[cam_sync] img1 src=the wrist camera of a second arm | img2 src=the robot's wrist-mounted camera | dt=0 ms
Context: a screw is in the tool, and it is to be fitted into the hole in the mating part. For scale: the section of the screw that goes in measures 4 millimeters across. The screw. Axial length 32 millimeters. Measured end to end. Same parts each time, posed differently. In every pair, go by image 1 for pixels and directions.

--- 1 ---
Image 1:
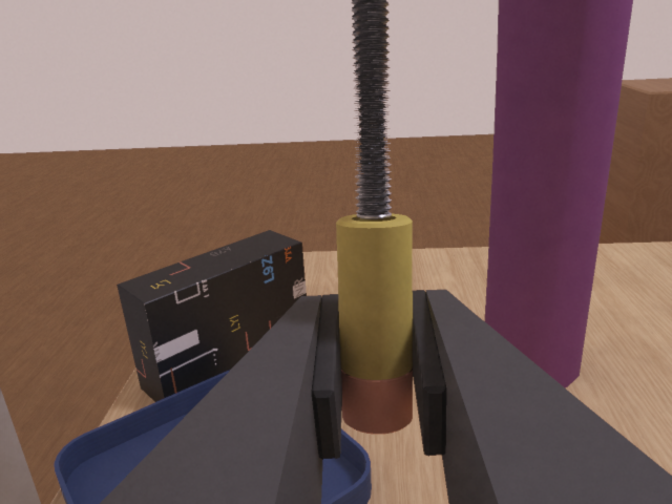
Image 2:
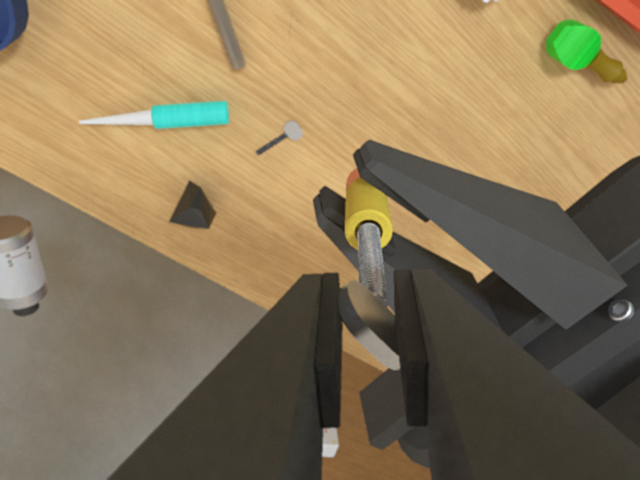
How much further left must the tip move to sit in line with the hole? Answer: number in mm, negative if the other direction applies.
0.0

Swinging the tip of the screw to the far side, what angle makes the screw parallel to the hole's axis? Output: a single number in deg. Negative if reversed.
0
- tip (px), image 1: (373, 216)
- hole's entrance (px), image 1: (373, 218)
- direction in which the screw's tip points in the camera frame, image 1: [0.03, 0.98, 0.21]

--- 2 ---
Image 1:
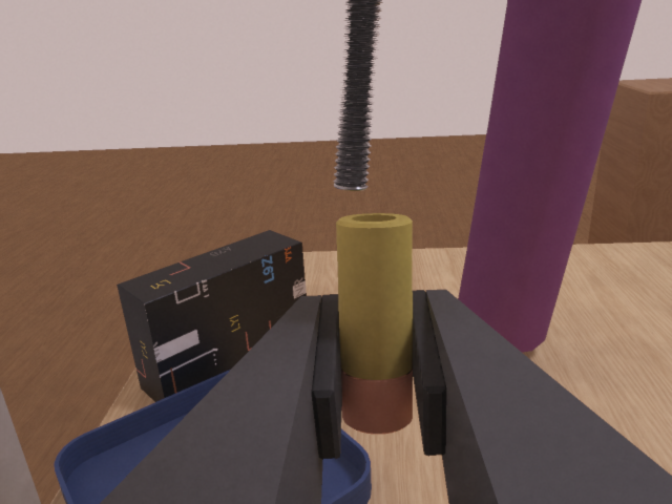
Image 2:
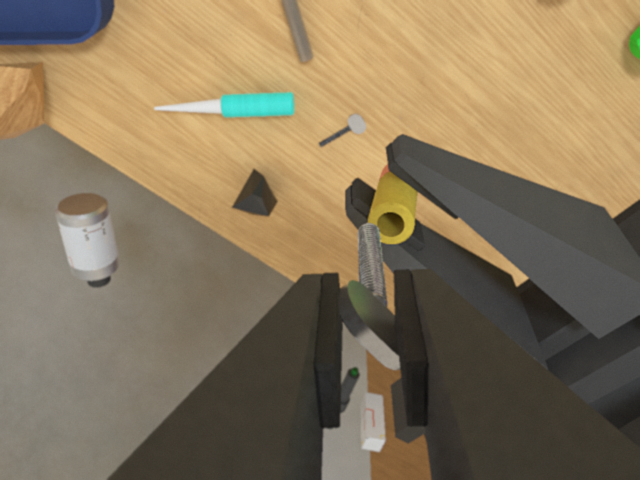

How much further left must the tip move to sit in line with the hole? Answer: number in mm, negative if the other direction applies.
-2.6

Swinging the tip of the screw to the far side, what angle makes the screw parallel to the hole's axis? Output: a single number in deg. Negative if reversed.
-6
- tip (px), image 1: (350, 187)
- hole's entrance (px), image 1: (373, 218)
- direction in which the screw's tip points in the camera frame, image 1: [-0.06, 0.95, 0.31]

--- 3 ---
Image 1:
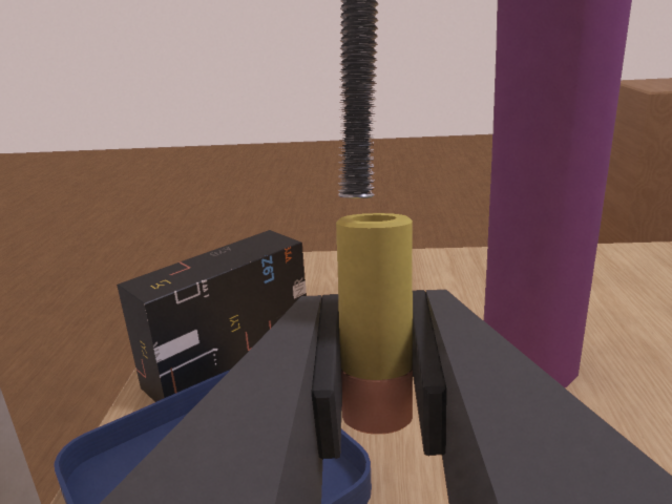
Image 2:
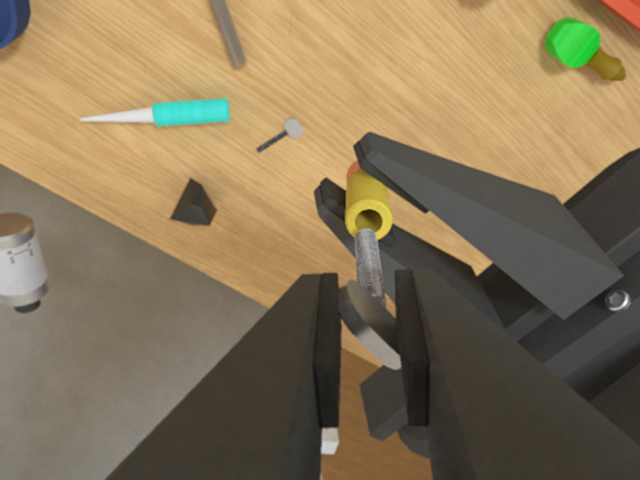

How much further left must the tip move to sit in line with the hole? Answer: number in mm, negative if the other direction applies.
-1.9

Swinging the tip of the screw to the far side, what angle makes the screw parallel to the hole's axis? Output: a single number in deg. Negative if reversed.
1
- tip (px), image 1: (356, 196)
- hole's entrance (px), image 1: (373, 218)
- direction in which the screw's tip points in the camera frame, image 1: [-0.01, 0.98, 0.19]

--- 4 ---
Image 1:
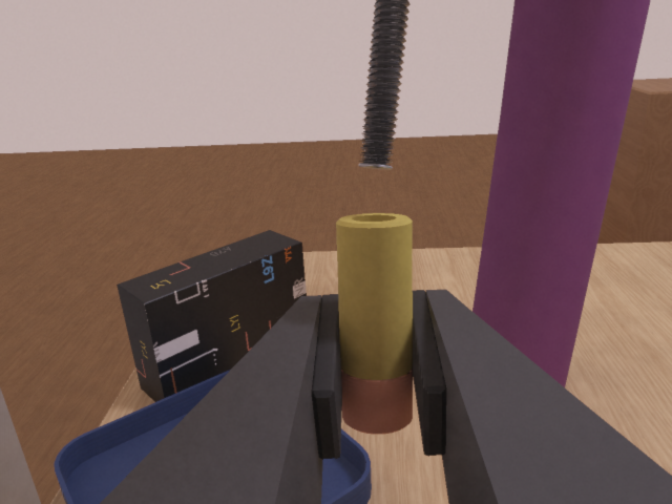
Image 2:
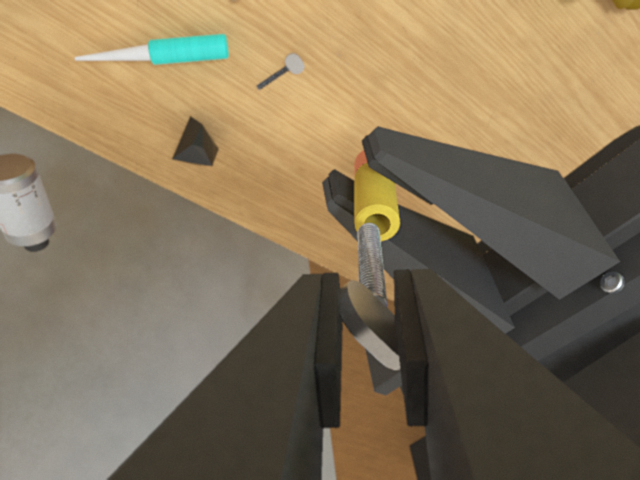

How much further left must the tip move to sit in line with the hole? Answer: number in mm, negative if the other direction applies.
0.3

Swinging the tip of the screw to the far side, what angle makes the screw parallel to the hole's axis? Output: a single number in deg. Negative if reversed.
6
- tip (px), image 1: (375, 168)
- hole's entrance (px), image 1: (373, 218)
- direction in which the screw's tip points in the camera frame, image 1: [-0.10, 0.99, 0.11]
